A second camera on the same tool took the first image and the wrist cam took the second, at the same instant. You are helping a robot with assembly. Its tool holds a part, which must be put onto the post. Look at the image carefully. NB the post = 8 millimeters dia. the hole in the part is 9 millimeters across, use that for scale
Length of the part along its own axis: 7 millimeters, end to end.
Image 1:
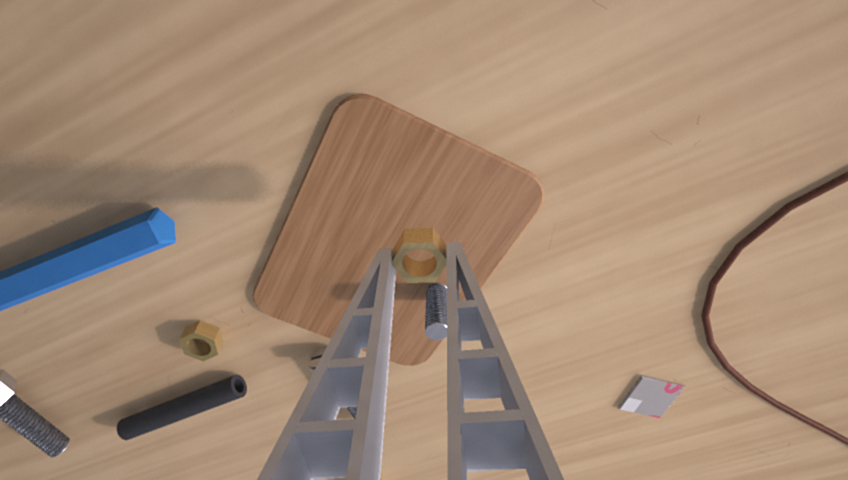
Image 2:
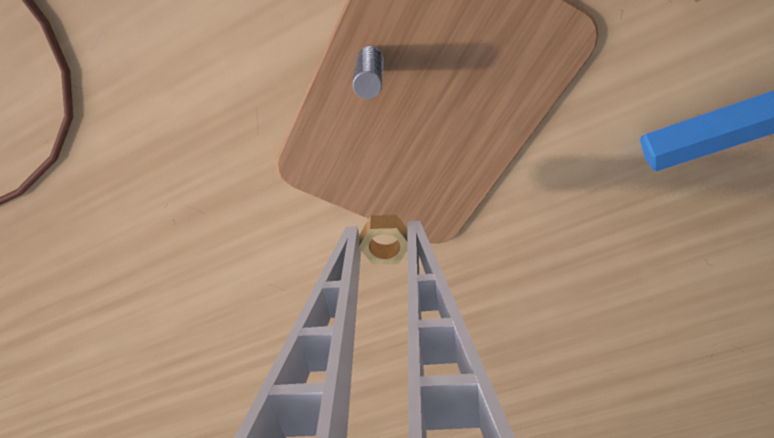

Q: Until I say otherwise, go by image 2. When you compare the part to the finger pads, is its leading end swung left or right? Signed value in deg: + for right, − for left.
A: 0
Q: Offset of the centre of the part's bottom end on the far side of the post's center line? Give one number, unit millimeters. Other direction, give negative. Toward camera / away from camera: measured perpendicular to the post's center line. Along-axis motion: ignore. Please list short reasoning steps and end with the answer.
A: Image 2: leading end at (385,232), post at (367,86)
Image 1: leading end at (420,247), post at (437,332)
Let g be the gap along the axis, d the offset away from image 2's camera, and s the offset to the right in image 2
s ≈ 7.8 mm
In image 2 it looks 40.5 mm out along the axis: 0.39 g + 0.92 d - 0.06 s = 40.5
In image 1 it looks -22.0 mm out along the axis: 0.69 g - 0.72 d - 0.06 s = -22.0
Solving: g = 10.6 mm, d = 40.0 mm
Answer: 40.0
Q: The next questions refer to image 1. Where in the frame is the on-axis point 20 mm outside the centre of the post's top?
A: (436,380)
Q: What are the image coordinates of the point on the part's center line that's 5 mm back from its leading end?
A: (419,258)
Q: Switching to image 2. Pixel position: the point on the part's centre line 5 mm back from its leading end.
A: (384,243)
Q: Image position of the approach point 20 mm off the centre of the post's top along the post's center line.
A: (363,119)
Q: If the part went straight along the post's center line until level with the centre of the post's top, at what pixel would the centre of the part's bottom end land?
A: (385,211)
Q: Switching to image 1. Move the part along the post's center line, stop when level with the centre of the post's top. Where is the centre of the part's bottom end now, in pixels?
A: (421,225)
